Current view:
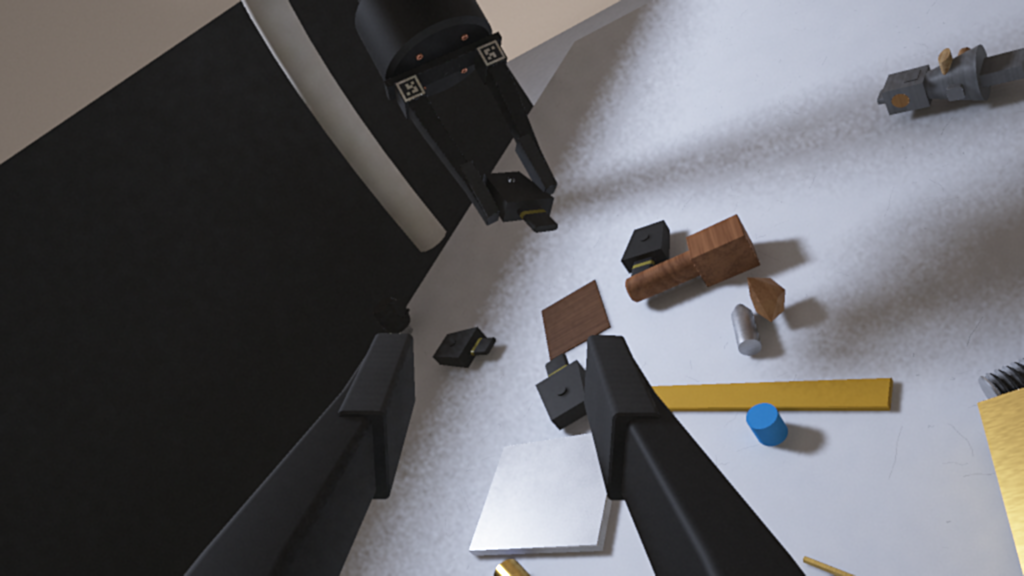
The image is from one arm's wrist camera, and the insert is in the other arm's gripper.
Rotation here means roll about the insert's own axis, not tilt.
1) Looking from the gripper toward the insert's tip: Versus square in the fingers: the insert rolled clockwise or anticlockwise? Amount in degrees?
25° anticlockwise

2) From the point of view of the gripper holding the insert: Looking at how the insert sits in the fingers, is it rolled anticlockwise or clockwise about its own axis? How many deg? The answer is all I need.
25° anticlockwise
